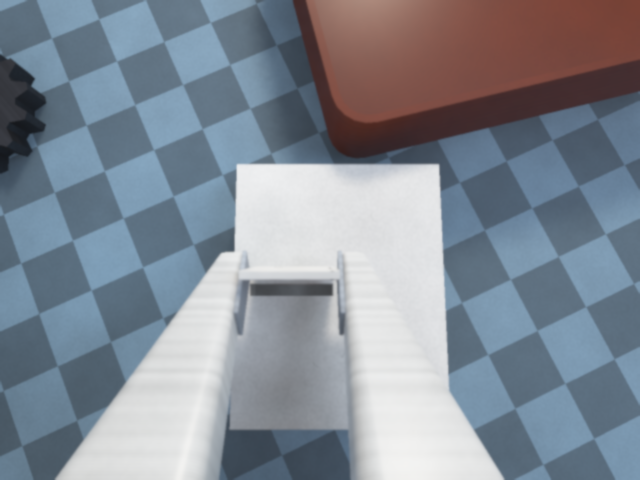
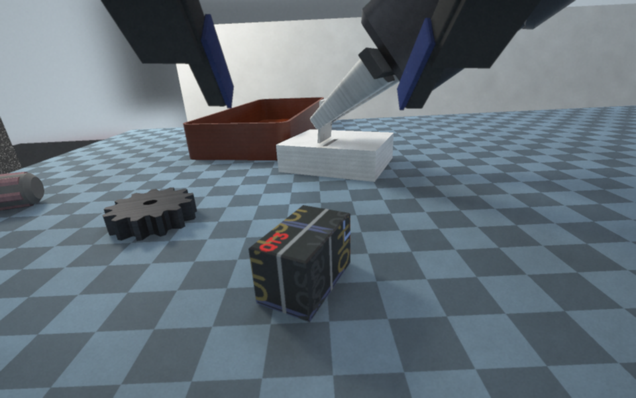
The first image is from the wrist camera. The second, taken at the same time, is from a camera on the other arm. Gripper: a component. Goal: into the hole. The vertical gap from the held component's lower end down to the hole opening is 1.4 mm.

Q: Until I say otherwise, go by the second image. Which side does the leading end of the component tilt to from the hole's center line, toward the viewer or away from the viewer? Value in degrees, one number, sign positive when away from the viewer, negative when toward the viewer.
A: 2

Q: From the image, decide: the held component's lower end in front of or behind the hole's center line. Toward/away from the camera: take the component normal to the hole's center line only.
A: Behind

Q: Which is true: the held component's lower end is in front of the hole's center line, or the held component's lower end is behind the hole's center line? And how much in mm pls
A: Behind, 3 mm

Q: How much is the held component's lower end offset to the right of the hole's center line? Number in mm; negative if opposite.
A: -5

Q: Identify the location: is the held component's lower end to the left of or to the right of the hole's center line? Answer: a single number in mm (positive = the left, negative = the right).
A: 5
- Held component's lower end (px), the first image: [295, 270]
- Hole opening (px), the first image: [291, 289]
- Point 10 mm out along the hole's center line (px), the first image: [289, 288]
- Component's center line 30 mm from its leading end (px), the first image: [289, 274]
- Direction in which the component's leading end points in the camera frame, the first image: [0.00, 0.06, 1.00]
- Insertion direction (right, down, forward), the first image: [0.00, 0.16, 0.99]
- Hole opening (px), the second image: [330, 142]
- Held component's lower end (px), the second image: [324, 139]
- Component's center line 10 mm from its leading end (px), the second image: [325, 127]
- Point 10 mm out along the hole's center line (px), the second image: [330, 129]
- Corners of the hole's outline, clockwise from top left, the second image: [322, 146], [334, 138], [338, 139], [326, 146]
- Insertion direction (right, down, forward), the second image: [0.05, 0.92, 0.38]
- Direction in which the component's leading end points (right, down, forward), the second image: [-0.05, 0.91, 0.42]
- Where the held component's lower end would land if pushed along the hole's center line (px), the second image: [324, 141]
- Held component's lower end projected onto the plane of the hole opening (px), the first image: [295, 270]

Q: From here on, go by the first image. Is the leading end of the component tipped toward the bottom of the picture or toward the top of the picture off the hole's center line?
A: Up

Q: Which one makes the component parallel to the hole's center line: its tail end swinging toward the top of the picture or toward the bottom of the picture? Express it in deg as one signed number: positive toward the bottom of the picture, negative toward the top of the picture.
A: -6
